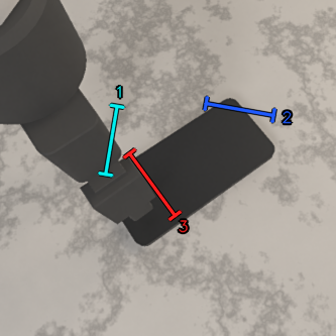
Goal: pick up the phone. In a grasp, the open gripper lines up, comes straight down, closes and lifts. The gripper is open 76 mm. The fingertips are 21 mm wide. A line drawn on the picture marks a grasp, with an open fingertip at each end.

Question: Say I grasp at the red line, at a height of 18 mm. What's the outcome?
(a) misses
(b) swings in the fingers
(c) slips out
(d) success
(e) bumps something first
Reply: a
